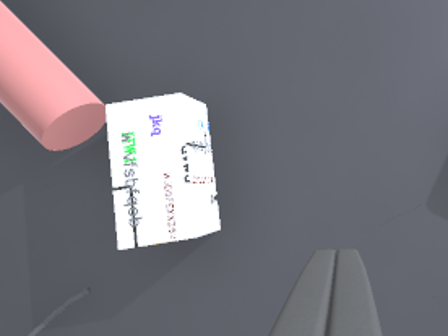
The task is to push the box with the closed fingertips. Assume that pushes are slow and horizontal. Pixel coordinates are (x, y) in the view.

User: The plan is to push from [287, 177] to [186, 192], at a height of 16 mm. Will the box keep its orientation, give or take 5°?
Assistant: No
